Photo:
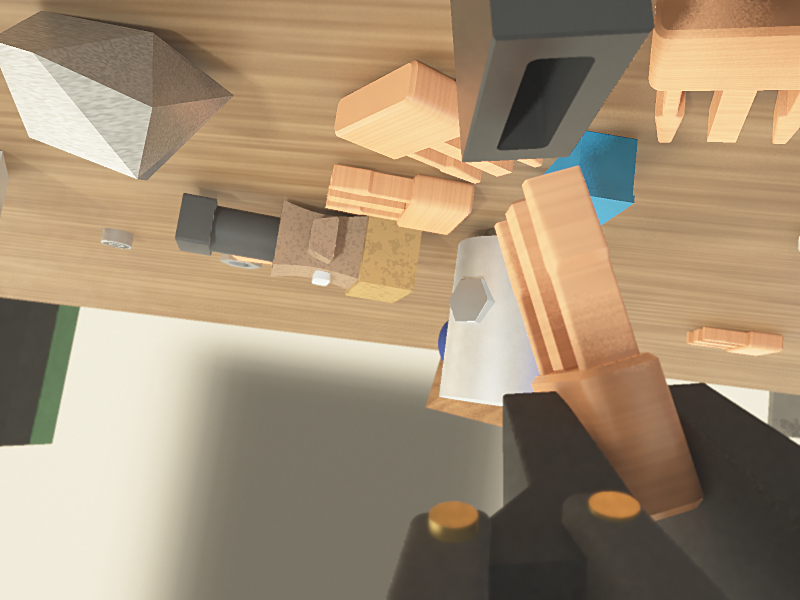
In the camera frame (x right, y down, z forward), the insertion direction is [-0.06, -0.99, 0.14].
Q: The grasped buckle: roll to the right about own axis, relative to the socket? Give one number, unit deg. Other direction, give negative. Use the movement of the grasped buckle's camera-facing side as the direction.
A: 1
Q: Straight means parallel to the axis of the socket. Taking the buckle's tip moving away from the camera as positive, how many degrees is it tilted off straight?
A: -4°
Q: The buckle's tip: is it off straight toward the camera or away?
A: Toward, by 4°.
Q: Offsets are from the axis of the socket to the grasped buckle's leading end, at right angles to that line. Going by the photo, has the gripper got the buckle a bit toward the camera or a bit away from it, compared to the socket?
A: A bit away from the camera, 9 mm.
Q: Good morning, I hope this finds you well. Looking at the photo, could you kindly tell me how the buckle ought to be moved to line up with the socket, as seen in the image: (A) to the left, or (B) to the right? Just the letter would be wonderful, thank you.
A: B
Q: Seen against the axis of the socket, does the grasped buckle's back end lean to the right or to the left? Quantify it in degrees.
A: 12 degrees right
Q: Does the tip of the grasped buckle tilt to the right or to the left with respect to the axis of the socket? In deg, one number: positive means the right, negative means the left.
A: -12
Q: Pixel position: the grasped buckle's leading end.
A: x=532, y=199
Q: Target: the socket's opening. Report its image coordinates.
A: x=539, y=110
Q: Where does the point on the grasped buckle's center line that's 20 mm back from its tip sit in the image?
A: x=571, y=325
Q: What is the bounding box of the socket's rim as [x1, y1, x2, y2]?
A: [495, 55, 598, 151]
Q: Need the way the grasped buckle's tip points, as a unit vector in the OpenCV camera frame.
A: [-0.27, -0.96, 0.11]
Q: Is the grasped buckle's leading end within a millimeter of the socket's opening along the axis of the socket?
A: no
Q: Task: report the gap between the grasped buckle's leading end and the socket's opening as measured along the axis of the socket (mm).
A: 10
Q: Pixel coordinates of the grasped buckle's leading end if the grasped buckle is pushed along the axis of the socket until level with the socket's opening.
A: x=526, y=136
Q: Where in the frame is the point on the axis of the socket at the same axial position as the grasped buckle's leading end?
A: x=545, y=179
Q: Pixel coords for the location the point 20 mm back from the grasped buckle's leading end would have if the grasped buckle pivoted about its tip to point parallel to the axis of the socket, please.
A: x=543, y=330
